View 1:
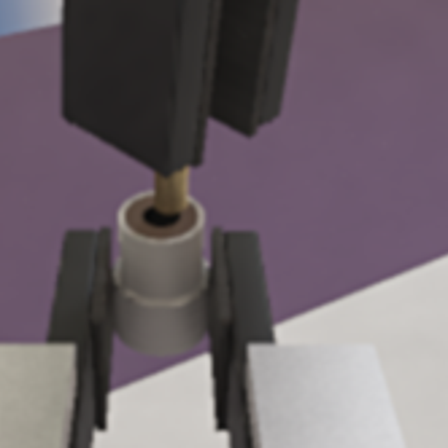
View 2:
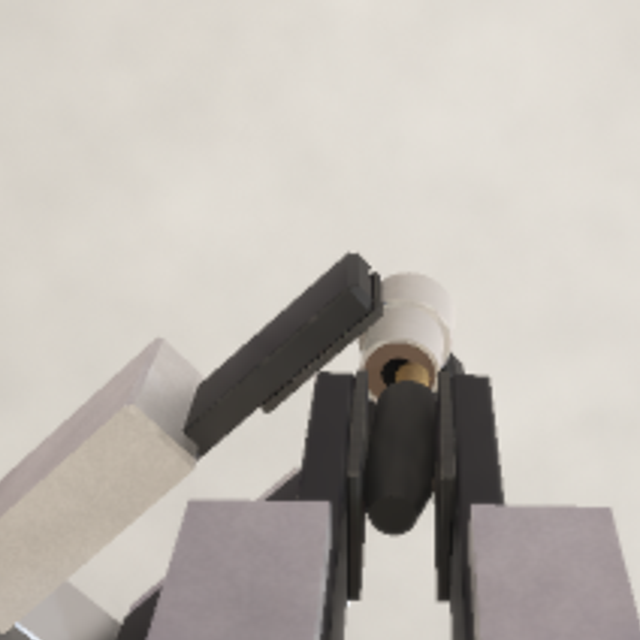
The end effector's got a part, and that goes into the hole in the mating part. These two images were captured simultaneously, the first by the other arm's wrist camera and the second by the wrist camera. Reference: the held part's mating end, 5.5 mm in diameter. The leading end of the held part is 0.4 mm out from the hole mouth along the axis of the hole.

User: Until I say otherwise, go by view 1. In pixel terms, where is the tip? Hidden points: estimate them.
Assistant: (170, 207)
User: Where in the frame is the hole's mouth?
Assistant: (161, 216)
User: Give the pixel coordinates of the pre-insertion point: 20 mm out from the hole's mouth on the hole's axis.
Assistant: (161, 108)
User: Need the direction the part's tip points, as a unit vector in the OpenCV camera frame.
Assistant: [-0.01, 0.75, 0.66]
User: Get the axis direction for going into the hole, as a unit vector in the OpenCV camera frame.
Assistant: [-0.01, 0.75, 0.66]
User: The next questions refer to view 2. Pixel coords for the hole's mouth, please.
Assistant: (399, 374)
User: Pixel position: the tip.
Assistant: (413, 375)
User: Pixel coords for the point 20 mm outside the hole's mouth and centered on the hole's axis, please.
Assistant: (389, 436)
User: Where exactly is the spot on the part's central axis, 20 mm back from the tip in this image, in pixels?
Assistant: (404, 438)
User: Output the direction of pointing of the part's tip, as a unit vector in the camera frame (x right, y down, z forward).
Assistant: [0.06, -0.49, 0.87]
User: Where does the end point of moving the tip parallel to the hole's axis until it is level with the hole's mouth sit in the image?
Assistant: (413, 374)
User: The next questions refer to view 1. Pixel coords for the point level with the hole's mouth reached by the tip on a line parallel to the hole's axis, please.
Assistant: (170, 209)
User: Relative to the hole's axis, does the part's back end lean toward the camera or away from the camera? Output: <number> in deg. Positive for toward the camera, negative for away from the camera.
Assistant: 0
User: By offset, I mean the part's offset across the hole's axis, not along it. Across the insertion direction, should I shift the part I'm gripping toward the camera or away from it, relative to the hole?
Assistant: I should shift it toward the camera.
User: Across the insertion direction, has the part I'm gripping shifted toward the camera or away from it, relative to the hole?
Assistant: It has shifted away from the camera.
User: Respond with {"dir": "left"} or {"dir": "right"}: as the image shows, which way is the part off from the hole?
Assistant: {"dir": "right"}
